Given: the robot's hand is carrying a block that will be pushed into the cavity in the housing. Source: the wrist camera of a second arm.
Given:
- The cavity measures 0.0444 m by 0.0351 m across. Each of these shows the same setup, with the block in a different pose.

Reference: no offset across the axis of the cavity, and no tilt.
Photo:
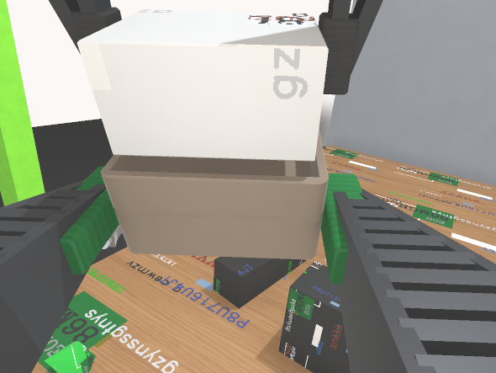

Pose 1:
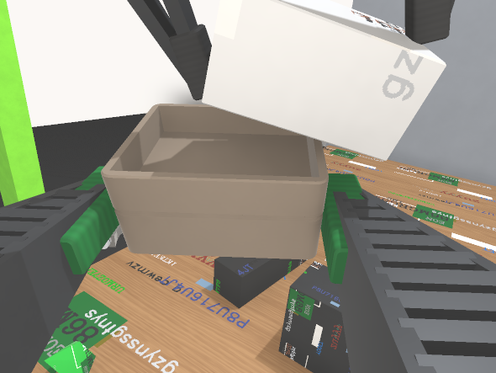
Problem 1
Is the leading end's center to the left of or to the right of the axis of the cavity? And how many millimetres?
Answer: 18 mm right
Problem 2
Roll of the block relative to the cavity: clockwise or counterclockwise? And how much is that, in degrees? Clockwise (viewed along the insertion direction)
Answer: 2° clockwise

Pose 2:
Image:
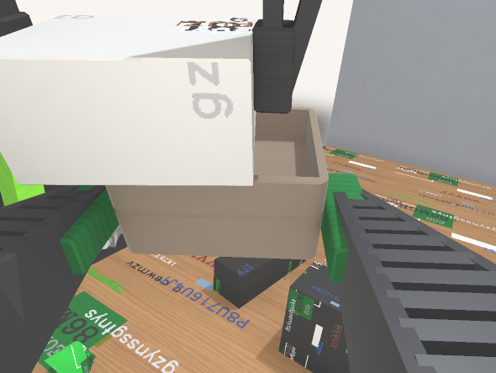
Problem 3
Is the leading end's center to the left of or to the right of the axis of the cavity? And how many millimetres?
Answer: 15 mm left
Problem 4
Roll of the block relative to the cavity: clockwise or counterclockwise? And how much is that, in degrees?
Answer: 3° counterclockwise

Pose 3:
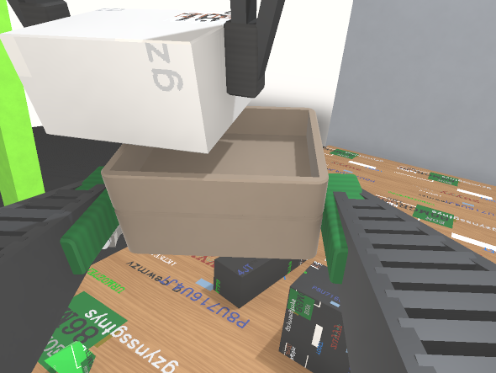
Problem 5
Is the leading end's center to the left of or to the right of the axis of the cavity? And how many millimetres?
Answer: 16 mm left
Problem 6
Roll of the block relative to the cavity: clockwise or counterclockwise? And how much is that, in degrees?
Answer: 13° clockwise

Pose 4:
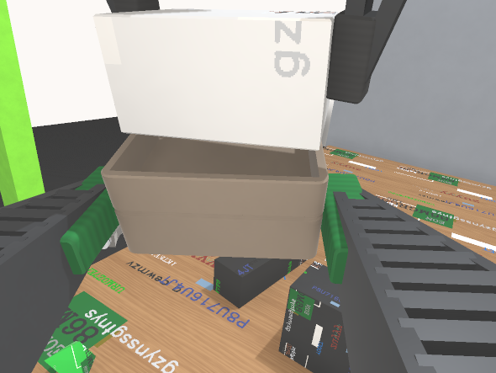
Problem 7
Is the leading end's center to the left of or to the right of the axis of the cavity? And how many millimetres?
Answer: 3 mm right
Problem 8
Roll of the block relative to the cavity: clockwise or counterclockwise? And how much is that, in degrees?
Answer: 10° clockwise

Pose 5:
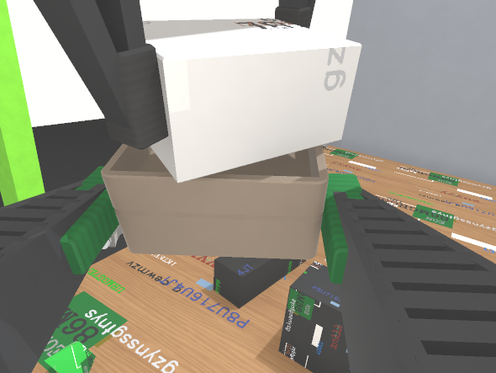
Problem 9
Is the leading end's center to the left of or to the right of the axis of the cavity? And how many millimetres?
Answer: 2 mm right
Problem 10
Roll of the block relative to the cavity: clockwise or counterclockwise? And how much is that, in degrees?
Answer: 35° counterclockwise

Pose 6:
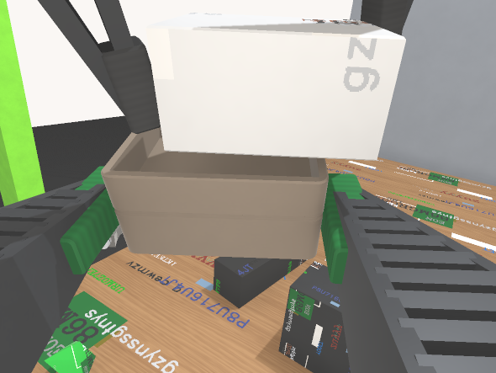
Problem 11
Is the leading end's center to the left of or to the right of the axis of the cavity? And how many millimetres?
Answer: 11 mm right
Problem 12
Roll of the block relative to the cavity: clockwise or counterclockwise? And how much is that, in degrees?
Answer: 0°

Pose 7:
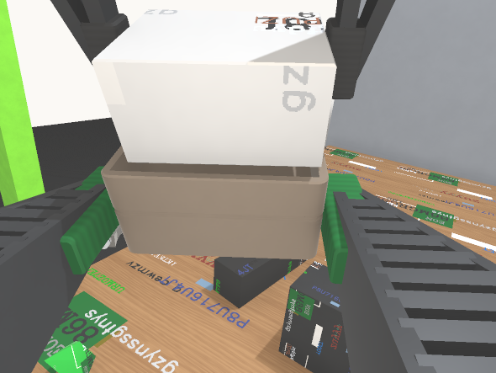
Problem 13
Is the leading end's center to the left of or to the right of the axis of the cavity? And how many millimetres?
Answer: 2 mm right
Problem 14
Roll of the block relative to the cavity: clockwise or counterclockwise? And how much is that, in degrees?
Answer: 0°
